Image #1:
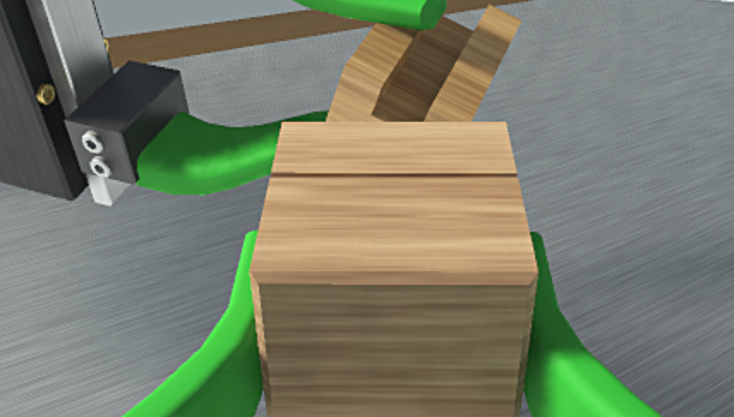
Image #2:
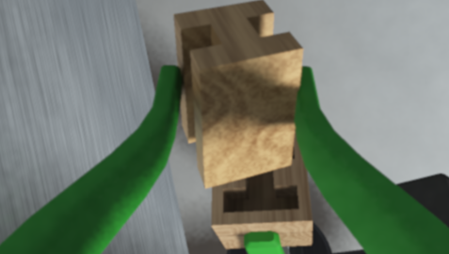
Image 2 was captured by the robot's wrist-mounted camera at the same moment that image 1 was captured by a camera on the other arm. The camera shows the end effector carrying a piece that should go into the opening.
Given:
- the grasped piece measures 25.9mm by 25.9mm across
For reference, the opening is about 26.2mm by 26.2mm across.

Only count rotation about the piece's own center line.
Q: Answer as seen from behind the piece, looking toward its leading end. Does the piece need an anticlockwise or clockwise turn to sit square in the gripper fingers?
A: clockwise
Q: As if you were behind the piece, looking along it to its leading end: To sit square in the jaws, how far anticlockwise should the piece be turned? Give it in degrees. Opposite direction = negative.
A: -20
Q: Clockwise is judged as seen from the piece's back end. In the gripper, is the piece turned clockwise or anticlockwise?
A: anticlockwise
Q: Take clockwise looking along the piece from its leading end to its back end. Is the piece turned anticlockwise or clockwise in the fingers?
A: clockwise
